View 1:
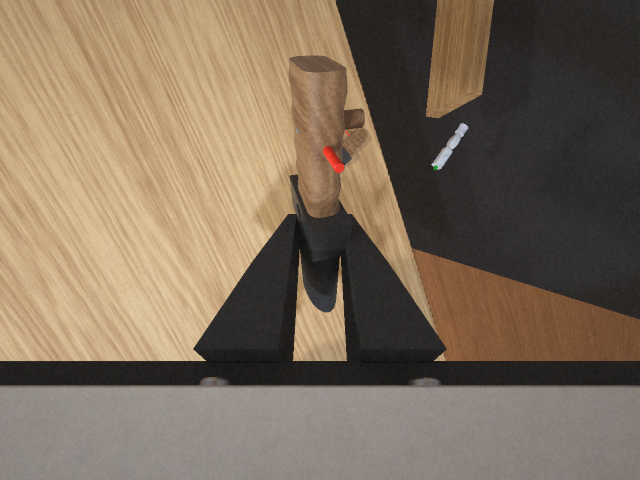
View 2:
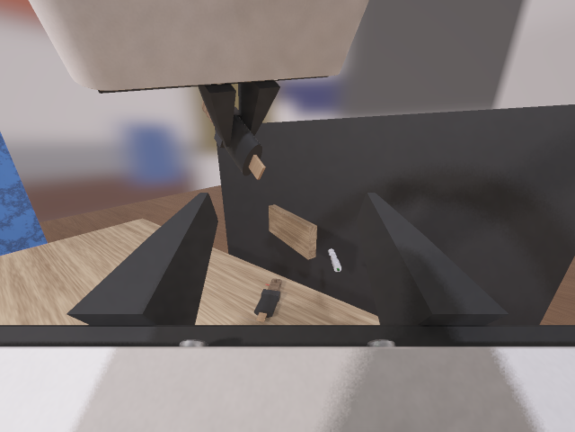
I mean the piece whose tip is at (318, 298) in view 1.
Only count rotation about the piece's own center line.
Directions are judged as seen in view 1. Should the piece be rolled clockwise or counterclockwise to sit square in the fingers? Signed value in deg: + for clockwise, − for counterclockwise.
16
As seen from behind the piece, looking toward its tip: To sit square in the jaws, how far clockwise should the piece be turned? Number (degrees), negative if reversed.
16
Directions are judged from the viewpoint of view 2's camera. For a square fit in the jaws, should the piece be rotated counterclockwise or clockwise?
Counterclockwise
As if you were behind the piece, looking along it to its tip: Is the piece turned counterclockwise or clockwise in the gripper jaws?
Counterclockwise
